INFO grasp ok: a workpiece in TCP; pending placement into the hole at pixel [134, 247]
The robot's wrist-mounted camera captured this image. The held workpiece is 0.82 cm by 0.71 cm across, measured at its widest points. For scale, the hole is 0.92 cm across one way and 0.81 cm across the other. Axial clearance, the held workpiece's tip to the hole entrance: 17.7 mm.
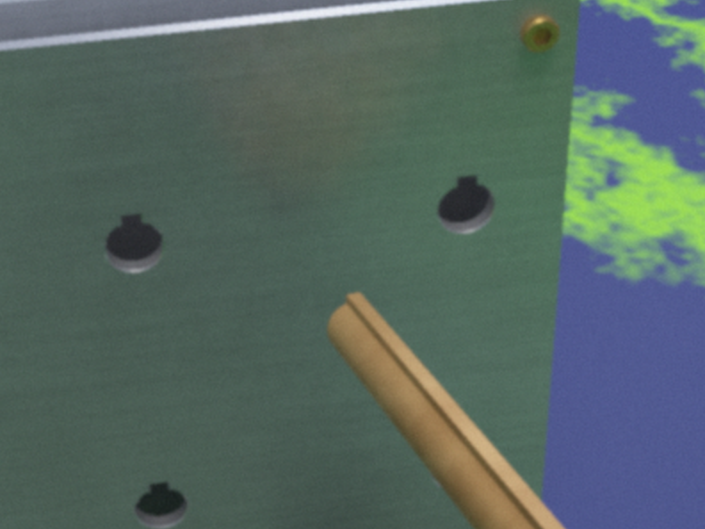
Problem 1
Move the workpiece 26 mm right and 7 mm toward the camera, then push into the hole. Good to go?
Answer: Not yet. That move goes the wrong way. Tilt the workpiece's tail end 13 degrees left and 4 degrees away from the camera, pivoting on its tip. Roll it 4 degrees counterclockwise, as seen from its tail end. Move the workpiece 26 mm left and 7 mm toward the camera. Then slide it straight in.
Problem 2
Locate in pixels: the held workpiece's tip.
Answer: [351, 324]
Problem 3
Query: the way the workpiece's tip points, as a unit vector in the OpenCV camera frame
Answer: [-0.32, -0.31, 0.90]
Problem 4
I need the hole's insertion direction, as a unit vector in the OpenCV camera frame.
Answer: [-0.12, -0.43, 0.89]
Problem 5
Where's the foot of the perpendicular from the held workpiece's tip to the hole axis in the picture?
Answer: [143, 328]
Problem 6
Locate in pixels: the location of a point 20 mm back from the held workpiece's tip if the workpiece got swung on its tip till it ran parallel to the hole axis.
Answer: [389, 434]
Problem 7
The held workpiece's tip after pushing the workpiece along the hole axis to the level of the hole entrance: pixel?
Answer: [324, 245]
